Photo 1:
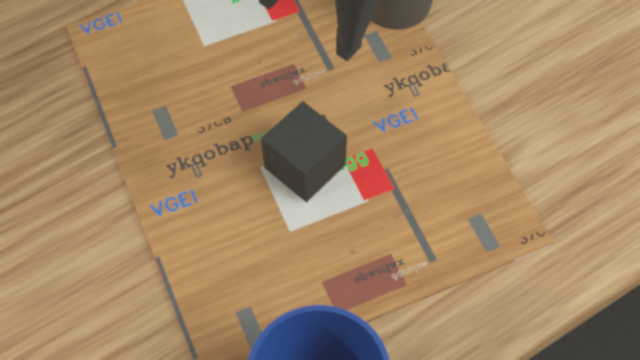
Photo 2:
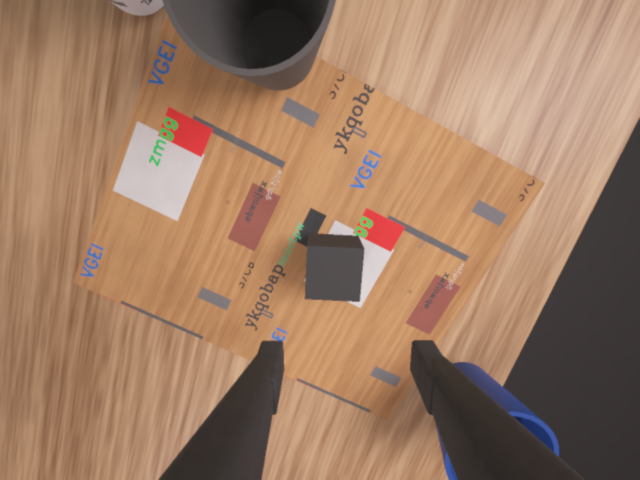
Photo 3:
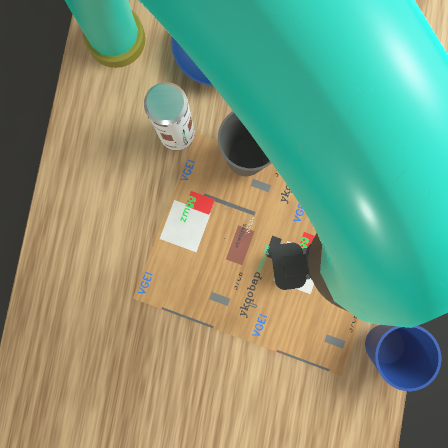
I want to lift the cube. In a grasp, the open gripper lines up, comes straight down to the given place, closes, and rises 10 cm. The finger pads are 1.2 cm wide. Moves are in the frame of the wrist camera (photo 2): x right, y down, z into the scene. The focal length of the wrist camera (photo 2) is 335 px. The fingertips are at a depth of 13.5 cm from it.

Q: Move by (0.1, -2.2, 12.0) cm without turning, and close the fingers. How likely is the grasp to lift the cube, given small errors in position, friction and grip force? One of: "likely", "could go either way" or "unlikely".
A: could go either way
